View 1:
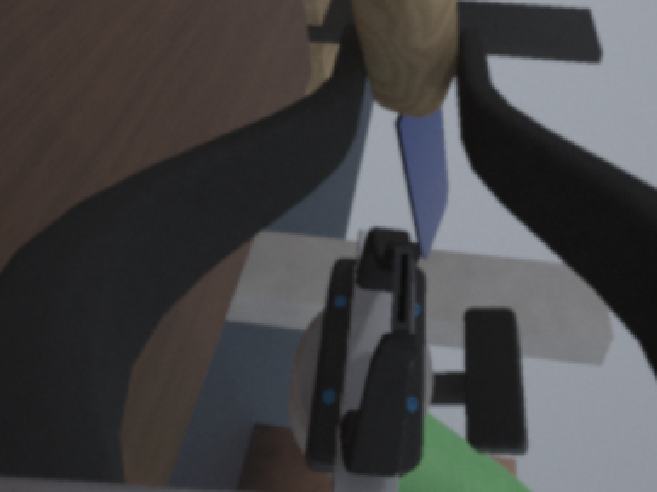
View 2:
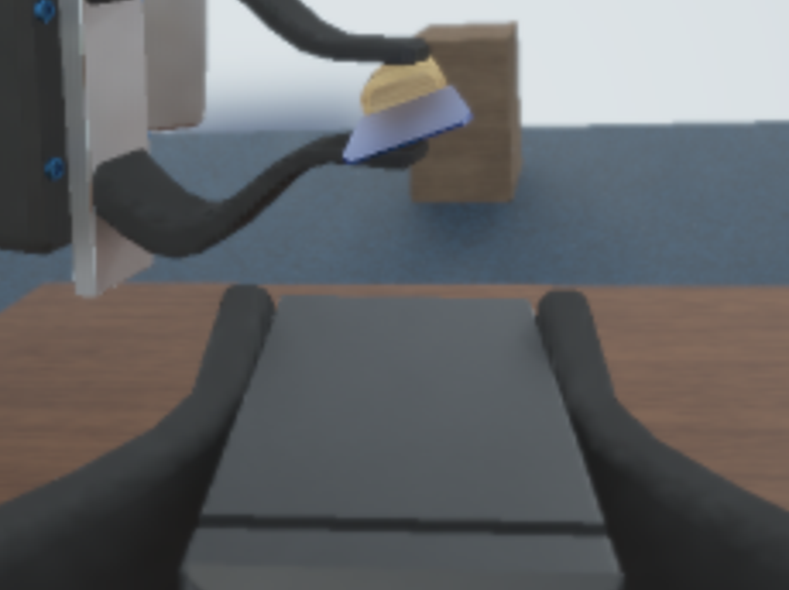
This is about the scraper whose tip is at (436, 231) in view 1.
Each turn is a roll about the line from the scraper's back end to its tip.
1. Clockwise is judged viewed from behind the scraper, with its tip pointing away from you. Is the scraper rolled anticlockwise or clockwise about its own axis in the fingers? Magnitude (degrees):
clockwise, 20°
